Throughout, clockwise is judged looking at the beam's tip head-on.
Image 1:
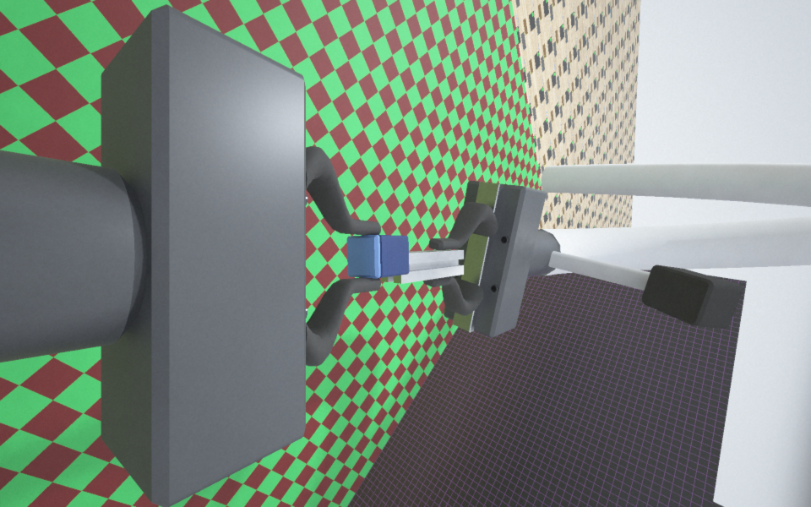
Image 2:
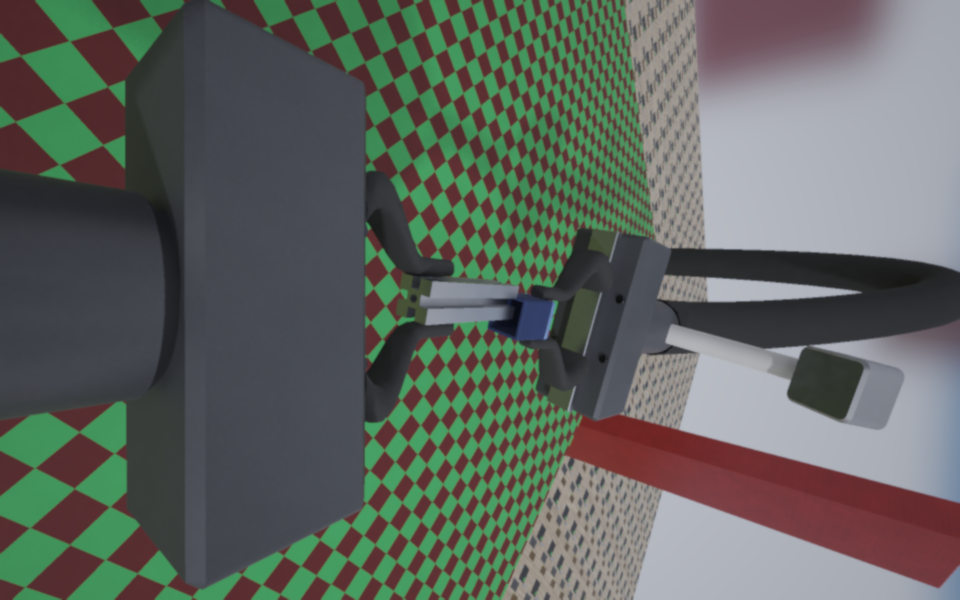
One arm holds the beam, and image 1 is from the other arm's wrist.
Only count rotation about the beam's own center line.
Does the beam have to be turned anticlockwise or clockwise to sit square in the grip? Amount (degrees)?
clockwise, 13 deg
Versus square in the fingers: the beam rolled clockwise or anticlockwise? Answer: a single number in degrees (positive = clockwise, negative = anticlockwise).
-13
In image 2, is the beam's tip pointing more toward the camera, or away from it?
away
